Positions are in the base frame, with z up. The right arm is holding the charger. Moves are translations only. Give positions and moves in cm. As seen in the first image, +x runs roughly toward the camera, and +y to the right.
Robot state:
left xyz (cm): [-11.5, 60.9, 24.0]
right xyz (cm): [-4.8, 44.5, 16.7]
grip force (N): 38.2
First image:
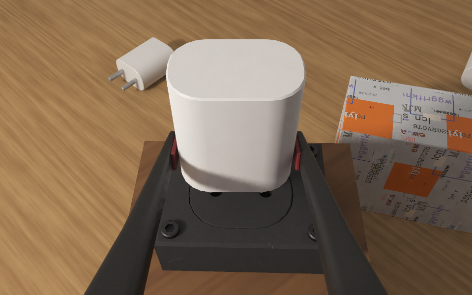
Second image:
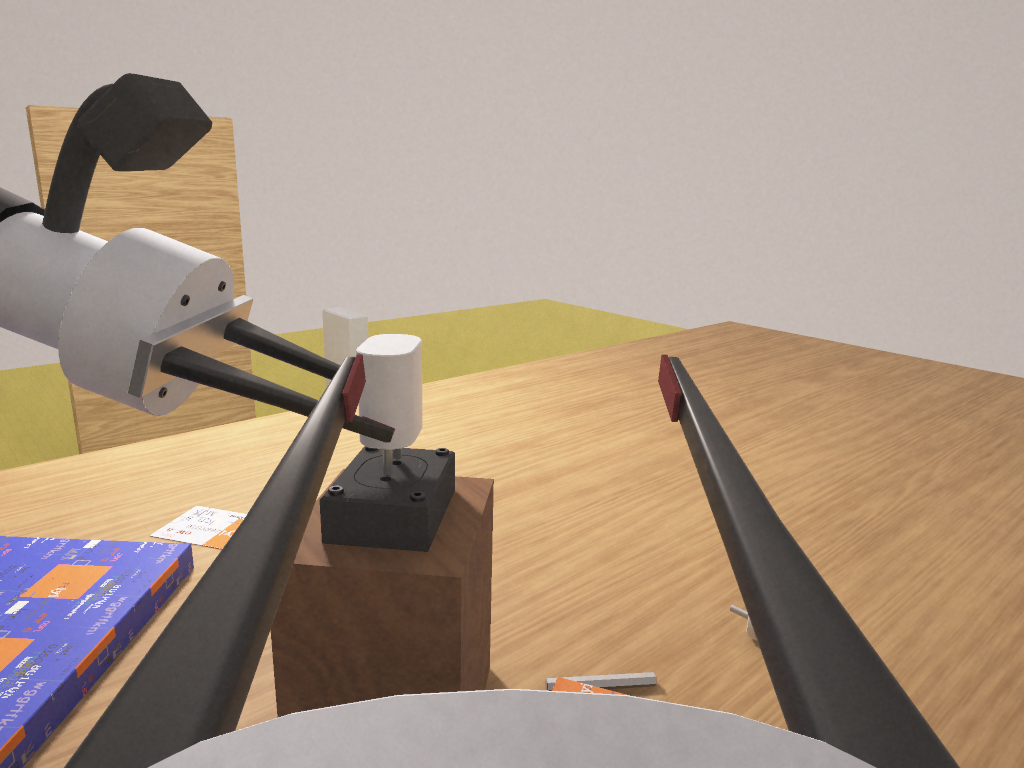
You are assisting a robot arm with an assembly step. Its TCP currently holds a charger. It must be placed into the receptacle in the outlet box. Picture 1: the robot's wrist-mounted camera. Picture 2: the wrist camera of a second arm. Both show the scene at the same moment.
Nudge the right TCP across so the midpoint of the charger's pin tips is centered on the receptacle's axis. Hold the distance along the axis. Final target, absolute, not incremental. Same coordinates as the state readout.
[-4.8, 44.7, 16.7]
